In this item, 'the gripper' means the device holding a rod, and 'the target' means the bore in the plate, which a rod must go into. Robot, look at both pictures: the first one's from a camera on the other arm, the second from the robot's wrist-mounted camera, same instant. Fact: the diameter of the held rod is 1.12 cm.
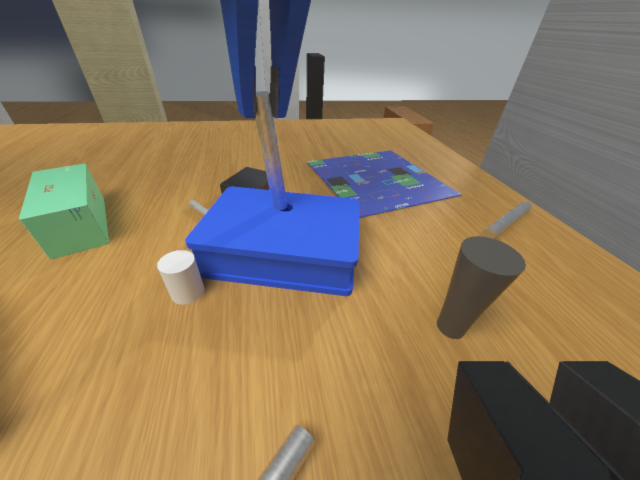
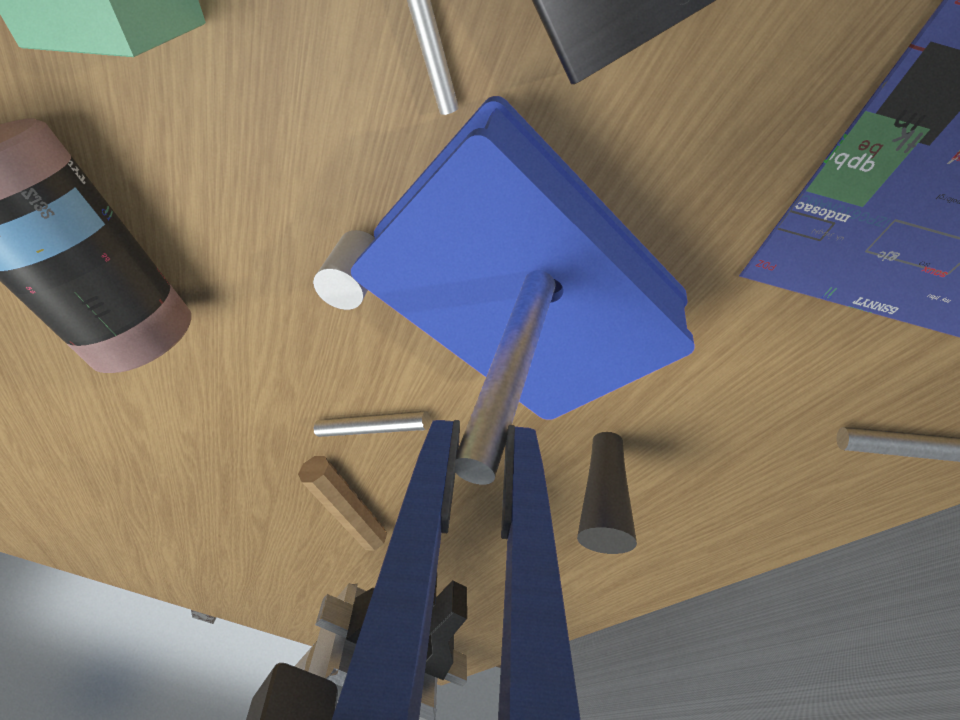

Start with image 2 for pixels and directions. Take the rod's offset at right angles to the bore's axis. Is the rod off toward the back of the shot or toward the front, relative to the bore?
Toward the front
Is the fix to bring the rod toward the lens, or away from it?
Away from the lens, 3 mm.
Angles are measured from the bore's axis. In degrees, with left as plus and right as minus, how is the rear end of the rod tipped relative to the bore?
+6.2°
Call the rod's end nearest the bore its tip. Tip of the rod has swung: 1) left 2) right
2
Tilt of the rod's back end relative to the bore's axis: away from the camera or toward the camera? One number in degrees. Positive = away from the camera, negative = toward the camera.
-0.3
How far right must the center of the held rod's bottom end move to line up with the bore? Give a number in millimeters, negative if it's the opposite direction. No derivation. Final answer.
+3
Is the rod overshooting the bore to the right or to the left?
left
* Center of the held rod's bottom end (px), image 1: (280, 206)
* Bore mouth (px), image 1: (285, 207)
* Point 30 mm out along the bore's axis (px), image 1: (284, 171)
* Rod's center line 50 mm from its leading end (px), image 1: (269, 143)
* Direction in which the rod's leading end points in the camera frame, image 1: [0.05, 0.75, 0.66]
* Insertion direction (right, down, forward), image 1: [-0.04, 0.78, 0.62]
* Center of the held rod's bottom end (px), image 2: (539, 283)
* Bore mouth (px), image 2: (547, 290)
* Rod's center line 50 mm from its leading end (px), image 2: (503, 385)
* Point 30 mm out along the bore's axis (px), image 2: (538, 348)
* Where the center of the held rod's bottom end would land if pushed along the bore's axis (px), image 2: (539, 282)
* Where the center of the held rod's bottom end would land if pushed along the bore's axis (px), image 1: (280, 206)
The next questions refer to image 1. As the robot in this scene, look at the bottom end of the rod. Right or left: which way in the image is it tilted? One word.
right
